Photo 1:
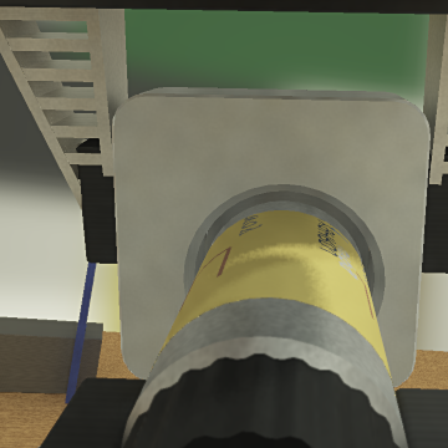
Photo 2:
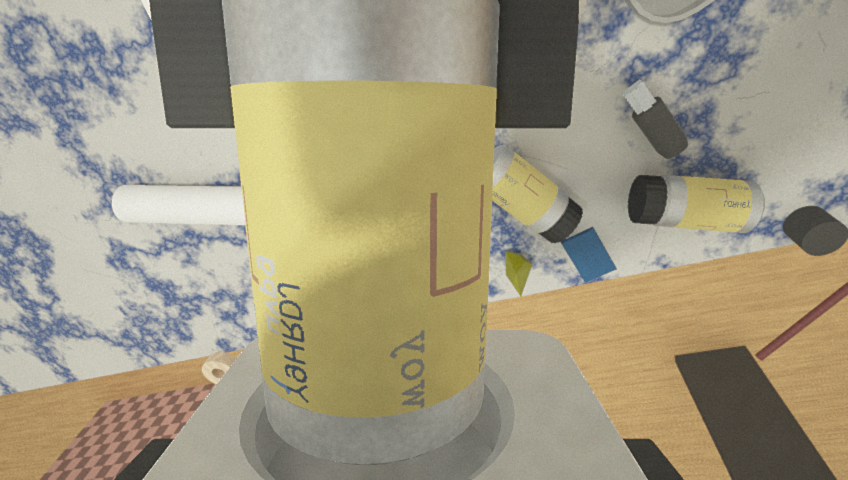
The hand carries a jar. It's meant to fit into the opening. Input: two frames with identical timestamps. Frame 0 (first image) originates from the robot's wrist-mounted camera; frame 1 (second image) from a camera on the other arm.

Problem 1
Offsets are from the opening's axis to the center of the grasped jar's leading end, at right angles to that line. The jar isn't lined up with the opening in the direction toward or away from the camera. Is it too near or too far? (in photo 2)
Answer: Too near
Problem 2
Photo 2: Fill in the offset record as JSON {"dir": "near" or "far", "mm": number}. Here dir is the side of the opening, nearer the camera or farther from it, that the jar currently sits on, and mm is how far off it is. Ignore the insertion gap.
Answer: {"dir": "near", "mm": 3}
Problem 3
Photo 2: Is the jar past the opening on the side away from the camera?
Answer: No
